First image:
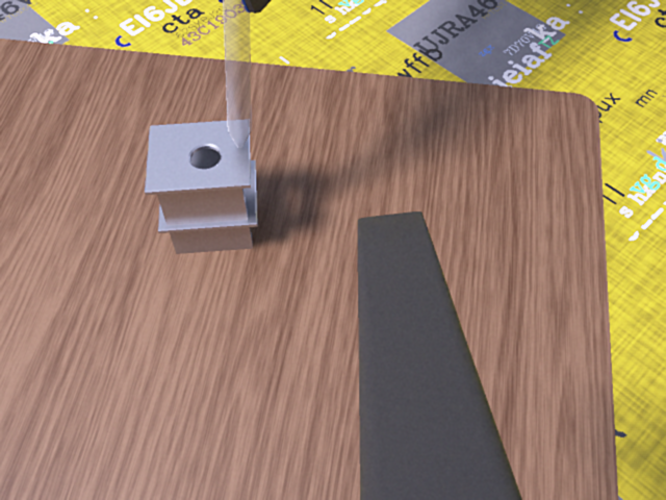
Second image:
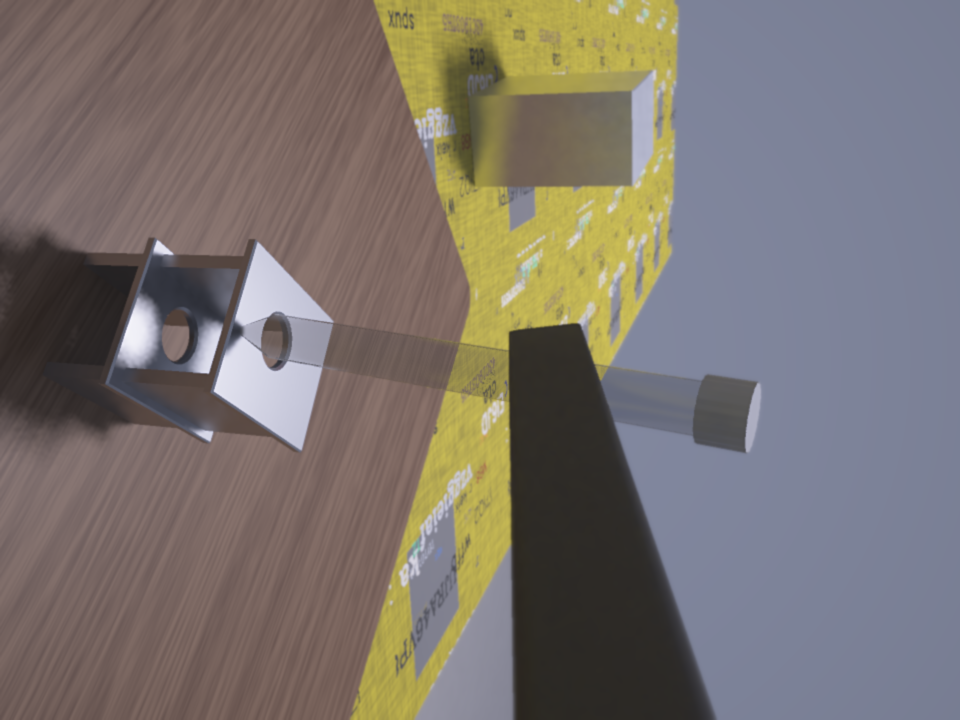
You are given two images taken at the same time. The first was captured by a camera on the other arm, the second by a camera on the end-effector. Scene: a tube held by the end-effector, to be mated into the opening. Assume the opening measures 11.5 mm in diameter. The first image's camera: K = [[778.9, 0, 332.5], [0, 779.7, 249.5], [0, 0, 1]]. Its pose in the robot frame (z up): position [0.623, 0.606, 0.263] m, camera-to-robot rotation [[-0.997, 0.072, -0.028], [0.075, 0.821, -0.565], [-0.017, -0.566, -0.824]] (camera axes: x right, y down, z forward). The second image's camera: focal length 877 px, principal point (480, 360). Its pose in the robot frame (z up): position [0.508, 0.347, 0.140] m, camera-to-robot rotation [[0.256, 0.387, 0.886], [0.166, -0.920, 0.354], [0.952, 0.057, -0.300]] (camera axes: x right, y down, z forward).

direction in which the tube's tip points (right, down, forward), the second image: [-0.89, -0.15, 0.43]
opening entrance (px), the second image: (277, 341)
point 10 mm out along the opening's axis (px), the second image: (319, 343)
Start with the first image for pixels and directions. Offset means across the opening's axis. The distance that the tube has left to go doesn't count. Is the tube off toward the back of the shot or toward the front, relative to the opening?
Toward the back
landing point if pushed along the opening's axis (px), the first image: (240, 146)
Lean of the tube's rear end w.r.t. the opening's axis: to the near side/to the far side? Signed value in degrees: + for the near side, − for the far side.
-7
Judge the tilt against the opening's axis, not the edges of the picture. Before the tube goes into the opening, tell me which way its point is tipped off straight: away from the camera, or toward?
Toward
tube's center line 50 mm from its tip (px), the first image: (237, 28)
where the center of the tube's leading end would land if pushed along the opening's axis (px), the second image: (242, 330)
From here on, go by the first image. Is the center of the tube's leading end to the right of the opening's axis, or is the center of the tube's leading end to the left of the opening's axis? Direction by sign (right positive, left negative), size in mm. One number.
+13.4
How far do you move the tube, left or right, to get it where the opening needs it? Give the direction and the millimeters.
13.4 mm left
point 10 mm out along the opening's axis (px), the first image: (201, 137)
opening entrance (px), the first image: (205, 156)
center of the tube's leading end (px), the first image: (239, 146)
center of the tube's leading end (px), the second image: (243, 330)
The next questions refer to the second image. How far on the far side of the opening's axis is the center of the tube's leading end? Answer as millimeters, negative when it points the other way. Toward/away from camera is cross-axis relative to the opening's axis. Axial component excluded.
-13.3
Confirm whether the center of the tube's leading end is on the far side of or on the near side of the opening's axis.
near side
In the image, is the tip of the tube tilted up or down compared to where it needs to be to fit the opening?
up
